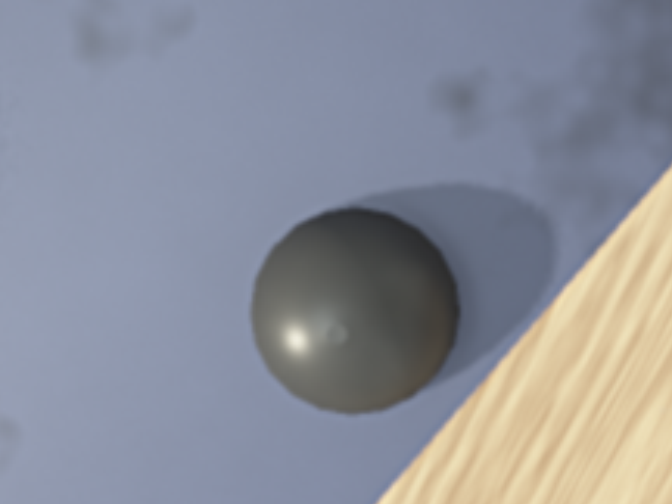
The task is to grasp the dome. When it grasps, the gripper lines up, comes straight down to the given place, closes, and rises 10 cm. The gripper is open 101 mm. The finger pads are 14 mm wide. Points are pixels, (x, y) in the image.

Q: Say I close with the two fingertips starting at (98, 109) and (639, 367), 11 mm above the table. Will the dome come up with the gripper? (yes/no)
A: no
